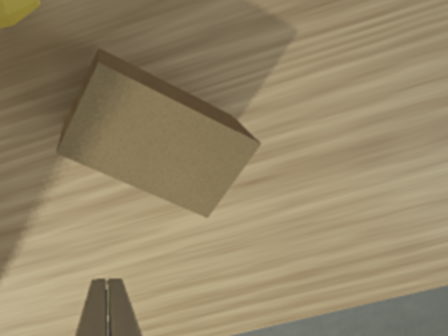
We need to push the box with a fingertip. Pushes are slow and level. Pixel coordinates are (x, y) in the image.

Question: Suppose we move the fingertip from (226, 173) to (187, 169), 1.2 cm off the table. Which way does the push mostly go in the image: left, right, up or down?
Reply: left

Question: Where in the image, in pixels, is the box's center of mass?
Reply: (152, 132)

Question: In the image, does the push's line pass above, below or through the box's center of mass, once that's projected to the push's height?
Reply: Below it

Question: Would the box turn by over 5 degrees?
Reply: Yes
